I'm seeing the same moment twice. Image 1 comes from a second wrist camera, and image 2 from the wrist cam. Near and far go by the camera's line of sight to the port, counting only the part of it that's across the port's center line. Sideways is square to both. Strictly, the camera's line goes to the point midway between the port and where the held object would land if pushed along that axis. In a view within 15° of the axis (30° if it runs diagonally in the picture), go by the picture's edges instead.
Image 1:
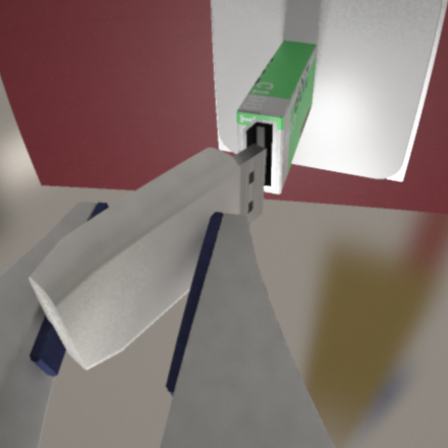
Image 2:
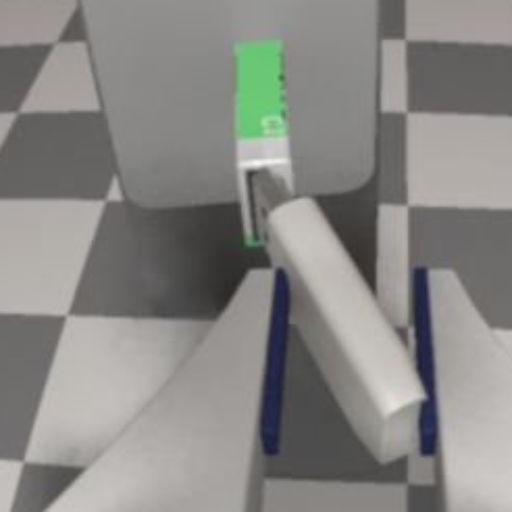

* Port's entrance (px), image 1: (259, 155)
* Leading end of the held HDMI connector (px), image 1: (255, 177)
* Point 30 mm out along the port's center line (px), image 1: (200, 288)
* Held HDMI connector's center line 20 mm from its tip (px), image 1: (177, 234)
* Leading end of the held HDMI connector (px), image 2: (267, 200)
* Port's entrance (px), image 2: (267, 205)
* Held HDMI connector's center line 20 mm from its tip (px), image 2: (324, 298)
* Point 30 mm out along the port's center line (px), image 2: (277, 357)
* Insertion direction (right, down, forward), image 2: [-0.12, -0.74, 0.66]
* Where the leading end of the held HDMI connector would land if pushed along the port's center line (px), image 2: (267, 189)
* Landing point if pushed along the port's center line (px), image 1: (258, 169)

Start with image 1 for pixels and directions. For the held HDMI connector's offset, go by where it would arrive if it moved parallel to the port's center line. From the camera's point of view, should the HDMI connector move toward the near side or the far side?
Toward the near side.

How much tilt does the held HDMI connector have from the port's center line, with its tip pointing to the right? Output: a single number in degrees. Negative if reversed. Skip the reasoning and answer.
22

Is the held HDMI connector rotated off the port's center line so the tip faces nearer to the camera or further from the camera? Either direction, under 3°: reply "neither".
neither

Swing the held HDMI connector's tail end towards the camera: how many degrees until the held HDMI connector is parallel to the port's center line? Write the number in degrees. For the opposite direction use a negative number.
0

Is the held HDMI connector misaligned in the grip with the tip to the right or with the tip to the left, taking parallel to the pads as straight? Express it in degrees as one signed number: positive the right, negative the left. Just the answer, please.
27

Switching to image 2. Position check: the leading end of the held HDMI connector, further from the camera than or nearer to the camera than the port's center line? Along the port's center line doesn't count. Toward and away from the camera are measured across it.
Nearer

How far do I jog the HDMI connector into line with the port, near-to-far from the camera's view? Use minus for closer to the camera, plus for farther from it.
+3 mm
